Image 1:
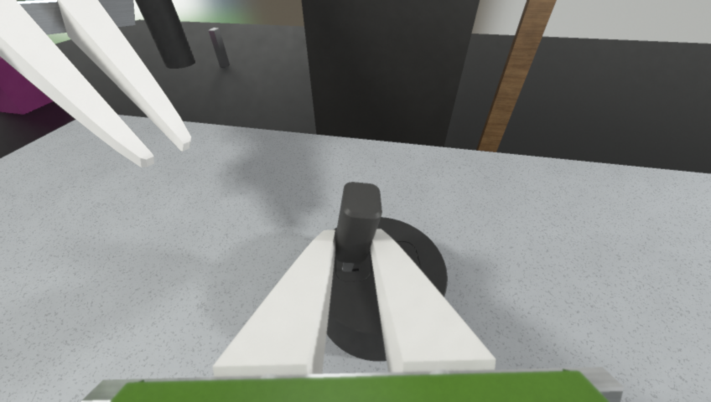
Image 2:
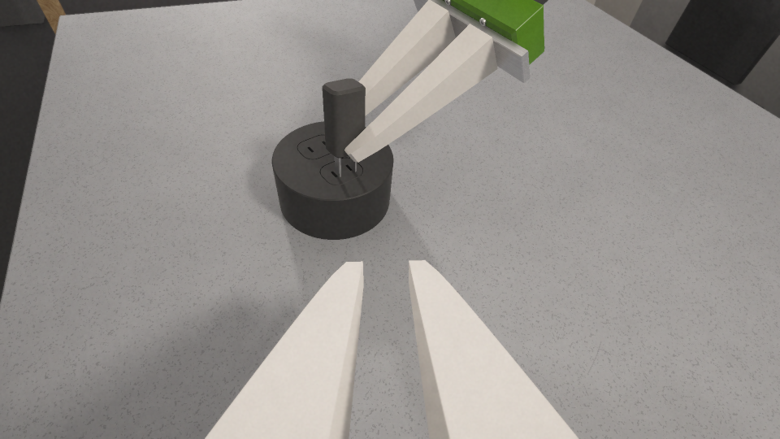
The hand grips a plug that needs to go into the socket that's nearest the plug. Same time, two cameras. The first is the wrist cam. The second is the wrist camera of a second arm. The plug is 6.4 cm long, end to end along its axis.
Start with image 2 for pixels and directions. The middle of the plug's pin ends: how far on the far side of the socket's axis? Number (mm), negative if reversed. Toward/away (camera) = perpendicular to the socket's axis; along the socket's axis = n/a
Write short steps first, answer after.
Image 2: bottom at (345, 172), socket at (341, 170)
Image 1: bottom at (346, 262), socket at (353, 261)
Let g be the gap along the axis, d the offset away from image 2's camera, and s the offset to the right in image 2
s ≈ 3.0 mm
In image 2 it looks -1.3 mm out along the axis: 0.74 g + 0.68 d = -1.3
In image 1 it looks -0.2 mm out along the axis: 0.57 g - 0.41 d - 0.71 s = -0.2
Solving: g = 1.1 mm, d = -3.1 mm
=> -3.1
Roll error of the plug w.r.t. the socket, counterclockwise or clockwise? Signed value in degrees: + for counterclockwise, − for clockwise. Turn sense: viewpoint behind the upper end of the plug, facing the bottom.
-3
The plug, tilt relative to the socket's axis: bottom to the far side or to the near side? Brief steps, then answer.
Bottom at (345, 172)
50 mm back along its center line: (344, 106)
If it were straight, that would be at (345, 113)
The difference has a component of 8.0 px to the far side
At about 0.92 px/mm, that's 8.0 / 0.92 = 8.7 mm
Its upper end leans asin(8.7 / 50) = 10° that way, so its bottom points to the near side
=> near side
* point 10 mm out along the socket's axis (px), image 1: (352, 252)
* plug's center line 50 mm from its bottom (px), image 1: (358, 215)
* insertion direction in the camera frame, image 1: [0.01, 0.73, 0.69]
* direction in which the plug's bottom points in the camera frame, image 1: [-0.15, 0.66, 0.73]
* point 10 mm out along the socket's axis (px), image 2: (341, 160)
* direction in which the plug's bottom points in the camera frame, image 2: [-0.05, 0.77, 0.63]
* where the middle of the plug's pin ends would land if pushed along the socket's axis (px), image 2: (345, 173)
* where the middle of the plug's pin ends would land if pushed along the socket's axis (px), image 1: (346, 263)
